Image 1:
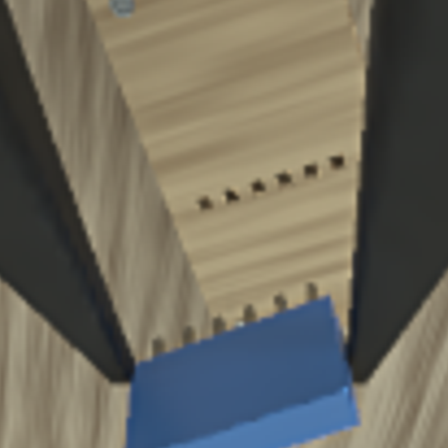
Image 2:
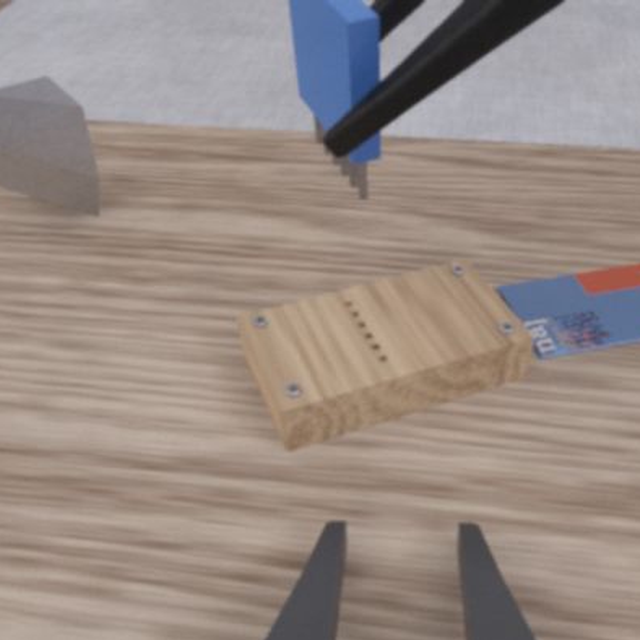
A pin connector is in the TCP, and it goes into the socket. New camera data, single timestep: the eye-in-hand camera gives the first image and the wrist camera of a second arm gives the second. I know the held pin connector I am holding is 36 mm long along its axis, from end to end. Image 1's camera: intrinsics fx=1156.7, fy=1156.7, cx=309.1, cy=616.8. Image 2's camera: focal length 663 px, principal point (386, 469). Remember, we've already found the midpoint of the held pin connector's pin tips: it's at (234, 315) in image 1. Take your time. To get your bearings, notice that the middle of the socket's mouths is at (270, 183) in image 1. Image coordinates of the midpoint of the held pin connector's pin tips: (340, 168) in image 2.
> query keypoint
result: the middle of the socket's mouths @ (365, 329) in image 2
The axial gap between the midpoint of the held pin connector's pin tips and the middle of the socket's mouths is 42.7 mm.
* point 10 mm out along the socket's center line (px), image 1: (269, 205)
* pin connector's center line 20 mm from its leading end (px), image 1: (238, 382)
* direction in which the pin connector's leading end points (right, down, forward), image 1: [-0.07, -0.67, 0.74]
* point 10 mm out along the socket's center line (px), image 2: (364, 299)
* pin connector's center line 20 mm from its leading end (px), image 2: (334, 76)
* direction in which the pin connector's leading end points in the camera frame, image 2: [0.01, 0.58, 0.82]
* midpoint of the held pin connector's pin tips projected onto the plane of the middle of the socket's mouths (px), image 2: (349, 319)
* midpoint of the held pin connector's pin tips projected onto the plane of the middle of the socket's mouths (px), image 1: (245, 205)

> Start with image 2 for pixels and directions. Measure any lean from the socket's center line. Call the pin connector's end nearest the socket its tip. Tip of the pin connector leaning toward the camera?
No

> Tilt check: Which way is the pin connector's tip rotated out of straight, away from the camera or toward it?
The tip is rotated 4° away from the camera.

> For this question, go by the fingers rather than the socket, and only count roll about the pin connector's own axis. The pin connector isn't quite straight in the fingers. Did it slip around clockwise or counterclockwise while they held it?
It slipped around counterclockwise, 19 degrees.

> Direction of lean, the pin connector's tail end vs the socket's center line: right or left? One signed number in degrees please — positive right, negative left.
0

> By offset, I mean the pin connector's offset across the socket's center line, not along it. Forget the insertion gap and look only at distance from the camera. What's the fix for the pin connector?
Move it toward the camera.

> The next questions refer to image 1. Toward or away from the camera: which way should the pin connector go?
Toward the camera

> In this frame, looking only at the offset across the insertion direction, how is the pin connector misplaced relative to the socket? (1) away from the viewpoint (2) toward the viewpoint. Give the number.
1
